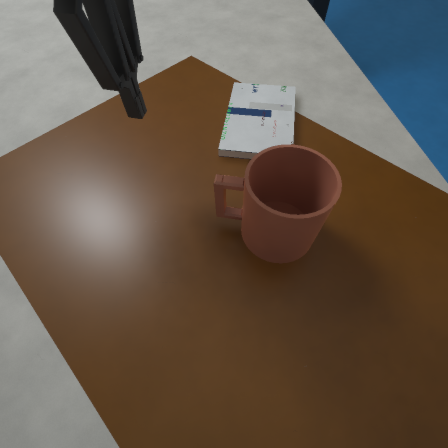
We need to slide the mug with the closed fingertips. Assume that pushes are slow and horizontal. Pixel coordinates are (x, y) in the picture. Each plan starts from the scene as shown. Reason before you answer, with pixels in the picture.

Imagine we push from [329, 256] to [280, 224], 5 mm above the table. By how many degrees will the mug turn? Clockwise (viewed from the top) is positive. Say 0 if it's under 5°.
Center of mass: [276, 210]
Looking along the push, its line passes 9 mm right of the center of mass.
Pushing on the right turns it counterclockwise.
Answer: -27

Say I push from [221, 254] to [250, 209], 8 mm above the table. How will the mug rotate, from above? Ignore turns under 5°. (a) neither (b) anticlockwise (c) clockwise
Center of mass: [276, 210]
Looking along the push, its line passes 31 mm left of the center of mass.
Pushing on the left turns it clockwise.
Answer: c
